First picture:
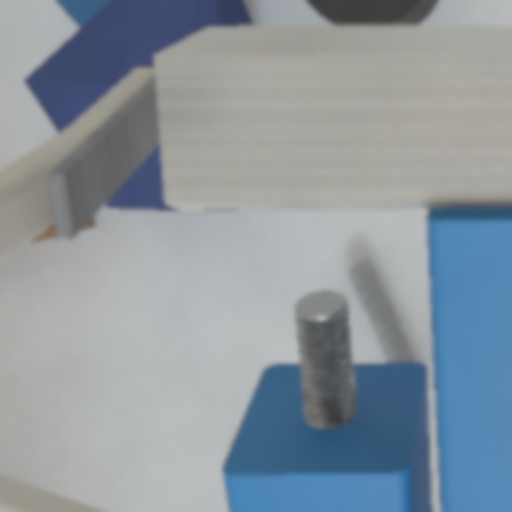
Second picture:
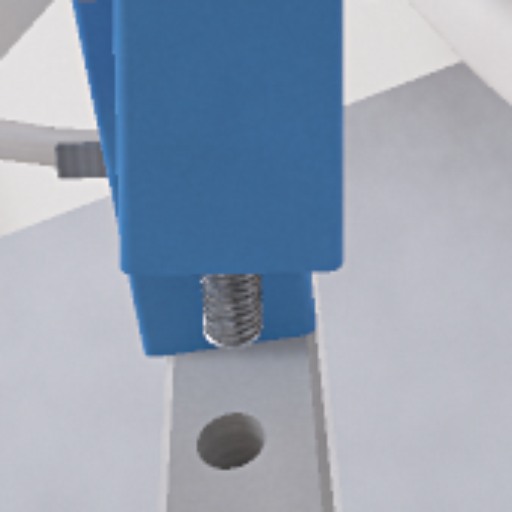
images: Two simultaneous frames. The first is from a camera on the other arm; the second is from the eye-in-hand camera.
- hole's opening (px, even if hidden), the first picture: (309, 190)
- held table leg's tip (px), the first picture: (321, 303)
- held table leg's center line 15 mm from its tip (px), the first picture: (331, 416)
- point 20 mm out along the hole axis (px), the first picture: (318, 366)
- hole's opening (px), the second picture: (231, 440)
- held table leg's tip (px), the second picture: (232, 329)
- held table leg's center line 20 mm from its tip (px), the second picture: (230, 156)
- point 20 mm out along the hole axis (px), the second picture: (198, 281)
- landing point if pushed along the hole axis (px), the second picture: (254, 436)
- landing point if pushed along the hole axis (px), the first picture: (315, 183)
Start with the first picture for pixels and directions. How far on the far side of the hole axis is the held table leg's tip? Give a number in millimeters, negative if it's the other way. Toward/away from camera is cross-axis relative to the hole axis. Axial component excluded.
2
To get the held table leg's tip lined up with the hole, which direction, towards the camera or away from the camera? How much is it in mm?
2 mm towards
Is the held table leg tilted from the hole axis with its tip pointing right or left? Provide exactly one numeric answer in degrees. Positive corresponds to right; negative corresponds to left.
-2
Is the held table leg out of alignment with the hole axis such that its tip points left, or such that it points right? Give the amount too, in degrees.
2° left
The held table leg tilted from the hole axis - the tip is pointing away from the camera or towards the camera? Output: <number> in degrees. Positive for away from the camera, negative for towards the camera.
-8
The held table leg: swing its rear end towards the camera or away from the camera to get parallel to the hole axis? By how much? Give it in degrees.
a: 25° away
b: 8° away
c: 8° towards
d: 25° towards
c
